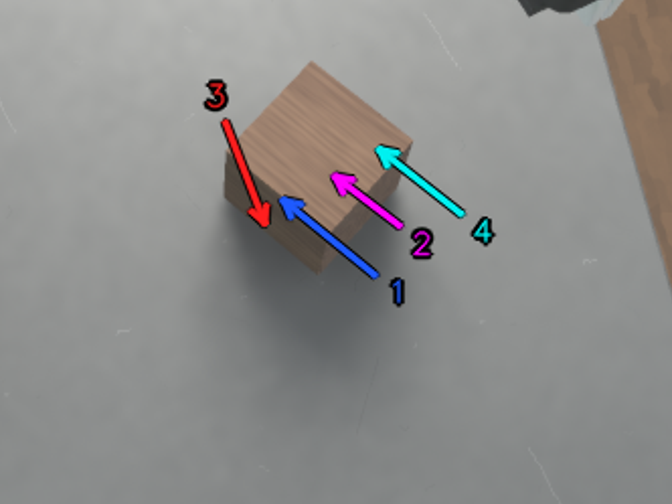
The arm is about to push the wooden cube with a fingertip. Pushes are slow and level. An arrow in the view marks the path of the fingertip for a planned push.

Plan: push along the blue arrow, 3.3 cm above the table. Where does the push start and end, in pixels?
From (375, 275) to (283, 200)

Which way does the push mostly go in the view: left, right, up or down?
left

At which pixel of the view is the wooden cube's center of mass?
(315, 169)

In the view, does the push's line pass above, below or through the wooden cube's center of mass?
Below it

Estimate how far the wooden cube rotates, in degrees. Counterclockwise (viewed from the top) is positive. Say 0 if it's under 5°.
-39
